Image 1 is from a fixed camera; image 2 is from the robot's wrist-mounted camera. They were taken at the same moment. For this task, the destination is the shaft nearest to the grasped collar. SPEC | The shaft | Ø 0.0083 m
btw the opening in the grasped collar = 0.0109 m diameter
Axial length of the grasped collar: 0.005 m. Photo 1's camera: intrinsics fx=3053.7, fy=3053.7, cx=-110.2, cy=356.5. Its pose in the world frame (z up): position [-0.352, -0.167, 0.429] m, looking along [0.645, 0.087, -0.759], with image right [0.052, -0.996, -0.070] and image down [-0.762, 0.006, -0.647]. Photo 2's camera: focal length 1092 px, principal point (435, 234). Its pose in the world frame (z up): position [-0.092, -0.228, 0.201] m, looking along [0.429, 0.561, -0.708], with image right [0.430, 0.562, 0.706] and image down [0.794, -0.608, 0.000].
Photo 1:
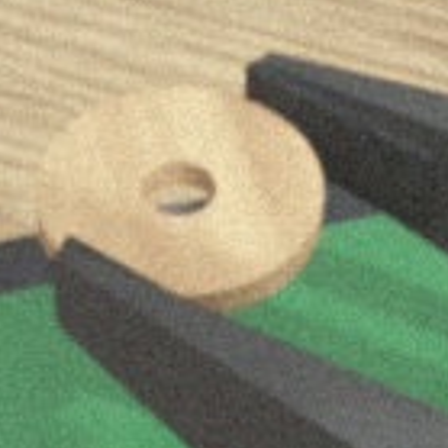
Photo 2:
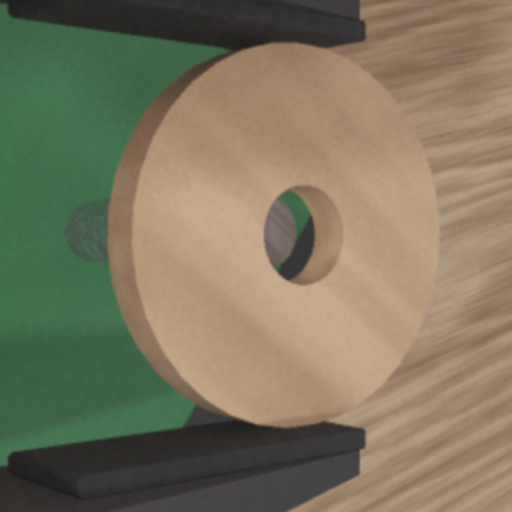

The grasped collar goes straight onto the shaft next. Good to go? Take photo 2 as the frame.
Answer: Yes. It's lined up and straight, so guide it straight on.
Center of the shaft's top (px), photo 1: (176, 222)
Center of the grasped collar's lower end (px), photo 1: (178, 212)
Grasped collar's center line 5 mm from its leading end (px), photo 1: (178, 188)
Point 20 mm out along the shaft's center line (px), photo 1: (176, 126)
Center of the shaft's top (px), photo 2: (266, 231)
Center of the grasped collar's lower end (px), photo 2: (276, 234)
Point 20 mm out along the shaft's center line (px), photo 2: (386, 231)
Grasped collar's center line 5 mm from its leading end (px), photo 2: (304, 235)
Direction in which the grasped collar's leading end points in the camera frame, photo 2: [-0.71, 0.00, 0.71]
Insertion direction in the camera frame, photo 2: [-0.71, 0.00, 0.71]
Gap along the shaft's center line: 2.0 mm
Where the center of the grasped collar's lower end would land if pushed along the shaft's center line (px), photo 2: (265, 234)
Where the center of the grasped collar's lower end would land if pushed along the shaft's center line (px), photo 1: (178, 221)
